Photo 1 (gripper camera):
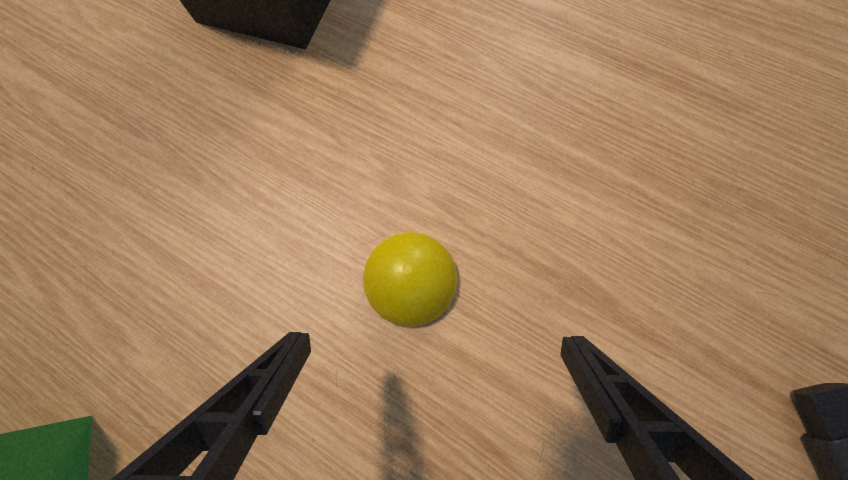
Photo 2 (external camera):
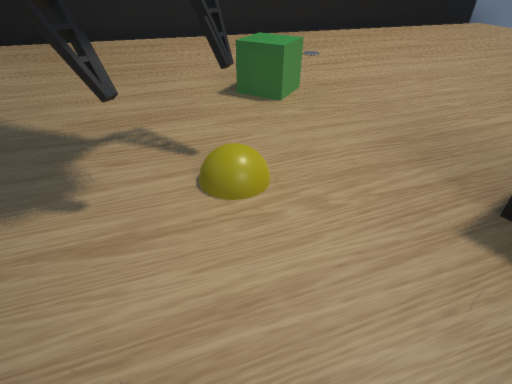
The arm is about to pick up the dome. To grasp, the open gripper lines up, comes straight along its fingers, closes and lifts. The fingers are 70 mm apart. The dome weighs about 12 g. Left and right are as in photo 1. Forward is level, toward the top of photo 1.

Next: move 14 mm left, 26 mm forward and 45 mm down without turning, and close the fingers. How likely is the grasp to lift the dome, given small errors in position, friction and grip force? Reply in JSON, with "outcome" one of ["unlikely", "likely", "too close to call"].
{"outcome": "too close to call"}
